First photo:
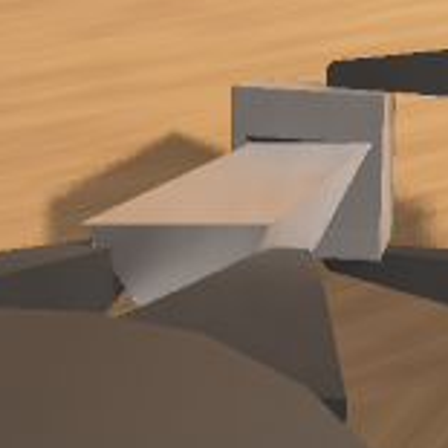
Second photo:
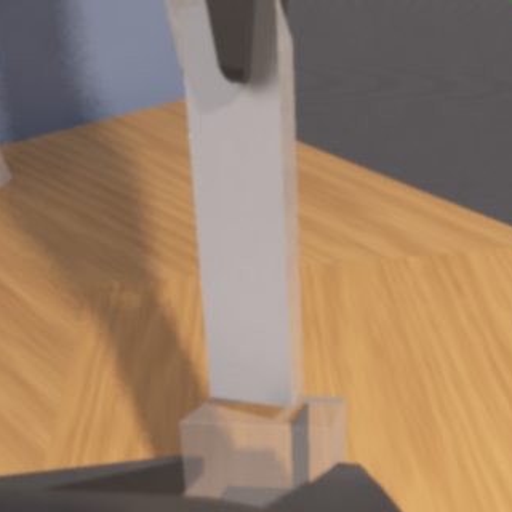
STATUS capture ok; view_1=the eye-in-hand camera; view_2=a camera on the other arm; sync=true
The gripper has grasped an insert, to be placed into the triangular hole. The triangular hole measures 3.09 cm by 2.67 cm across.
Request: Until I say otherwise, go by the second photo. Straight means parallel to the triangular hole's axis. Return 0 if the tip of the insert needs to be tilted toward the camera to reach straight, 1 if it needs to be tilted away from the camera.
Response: 1

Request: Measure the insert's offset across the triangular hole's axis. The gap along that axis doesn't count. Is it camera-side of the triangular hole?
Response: Yes.
